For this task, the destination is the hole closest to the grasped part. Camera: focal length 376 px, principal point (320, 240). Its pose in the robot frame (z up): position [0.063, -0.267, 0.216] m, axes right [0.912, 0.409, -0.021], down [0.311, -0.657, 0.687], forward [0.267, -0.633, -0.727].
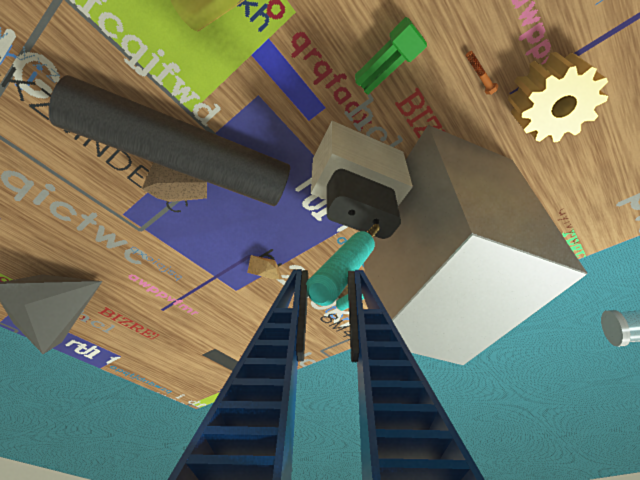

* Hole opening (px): (376, 221)
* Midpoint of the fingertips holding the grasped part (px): (328, 275)
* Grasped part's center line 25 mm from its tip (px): (366, 239)
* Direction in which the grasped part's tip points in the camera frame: [0.36, -0.29, 0.88]
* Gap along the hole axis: 5.4 mm
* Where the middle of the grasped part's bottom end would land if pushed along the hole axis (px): (377, 218)
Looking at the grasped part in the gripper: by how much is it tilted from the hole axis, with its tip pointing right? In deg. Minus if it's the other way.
15
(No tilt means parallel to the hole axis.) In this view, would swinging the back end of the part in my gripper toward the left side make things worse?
Yes
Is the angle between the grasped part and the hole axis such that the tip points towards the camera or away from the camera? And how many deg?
28 degrees away
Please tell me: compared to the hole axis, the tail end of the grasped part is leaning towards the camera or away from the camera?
Towards
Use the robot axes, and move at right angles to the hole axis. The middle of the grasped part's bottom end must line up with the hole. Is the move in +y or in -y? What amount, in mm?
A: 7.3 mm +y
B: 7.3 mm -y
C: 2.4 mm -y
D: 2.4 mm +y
C
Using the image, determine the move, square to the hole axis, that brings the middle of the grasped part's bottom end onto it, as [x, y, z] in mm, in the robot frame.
[0.7, -2.4, 0.0]
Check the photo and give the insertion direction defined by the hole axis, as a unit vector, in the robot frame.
[0.00, 0.00, -1.00]
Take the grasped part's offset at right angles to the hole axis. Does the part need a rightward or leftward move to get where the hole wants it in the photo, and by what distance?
Leftward, 0.9 mm
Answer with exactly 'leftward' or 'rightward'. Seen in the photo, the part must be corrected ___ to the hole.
leftward
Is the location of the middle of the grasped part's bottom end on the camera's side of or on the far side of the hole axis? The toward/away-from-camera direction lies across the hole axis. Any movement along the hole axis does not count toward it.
Camera's side
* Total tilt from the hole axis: 31 degrees
